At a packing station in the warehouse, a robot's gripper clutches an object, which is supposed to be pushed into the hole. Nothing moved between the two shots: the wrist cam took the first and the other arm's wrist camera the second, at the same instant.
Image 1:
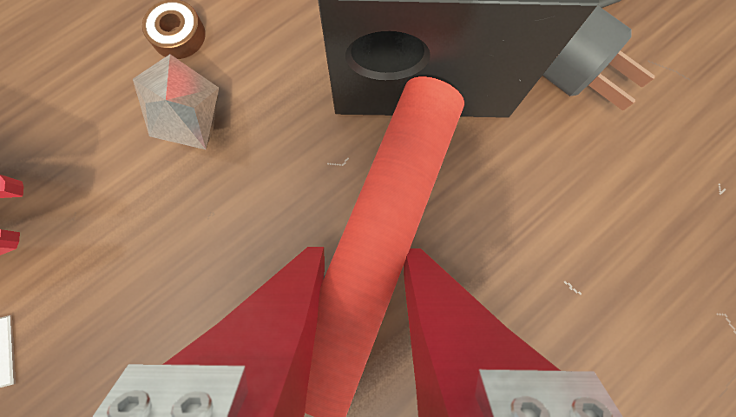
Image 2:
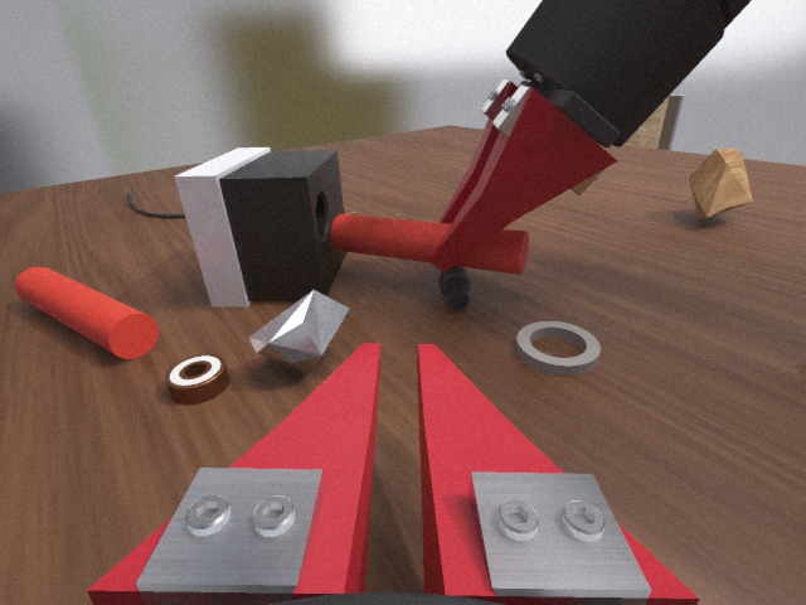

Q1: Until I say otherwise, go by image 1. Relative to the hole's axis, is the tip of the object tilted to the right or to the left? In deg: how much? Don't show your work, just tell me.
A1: Right, 21 deg
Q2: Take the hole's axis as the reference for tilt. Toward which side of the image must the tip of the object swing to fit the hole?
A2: Left
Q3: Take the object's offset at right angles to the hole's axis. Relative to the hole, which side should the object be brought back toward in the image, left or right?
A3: Left
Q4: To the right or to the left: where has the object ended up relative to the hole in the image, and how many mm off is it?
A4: To the right, 14.2 mm
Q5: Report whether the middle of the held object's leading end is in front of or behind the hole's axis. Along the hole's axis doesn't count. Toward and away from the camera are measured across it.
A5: Behind
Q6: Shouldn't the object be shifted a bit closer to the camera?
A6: Yes
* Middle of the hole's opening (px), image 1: [387, 58]
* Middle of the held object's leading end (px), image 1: [434, 96]
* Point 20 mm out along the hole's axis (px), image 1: [387, 121]
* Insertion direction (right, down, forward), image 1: [0.02, -0.98, 0.22]
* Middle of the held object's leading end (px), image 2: [341, 232]
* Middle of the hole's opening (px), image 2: [323, 216]
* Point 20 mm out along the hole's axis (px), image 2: [362, 215]
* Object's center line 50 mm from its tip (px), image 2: [424, 242]
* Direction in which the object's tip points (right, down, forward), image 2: [-0.90, -0.16, 0.40]
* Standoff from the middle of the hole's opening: 0.0045 m
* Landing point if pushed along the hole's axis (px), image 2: [333, 232]
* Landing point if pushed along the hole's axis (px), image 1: [433, 84]
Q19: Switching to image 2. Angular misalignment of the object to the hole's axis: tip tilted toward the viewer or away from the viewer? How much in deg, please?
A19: Away, 20 deg
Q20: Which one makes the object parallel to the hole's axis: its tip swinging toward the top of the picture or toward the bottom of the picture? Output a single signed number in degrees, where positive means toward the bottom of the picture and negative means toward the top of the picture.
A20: 6
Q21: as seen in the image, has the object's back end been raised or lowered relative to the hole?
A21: it's been lowered.
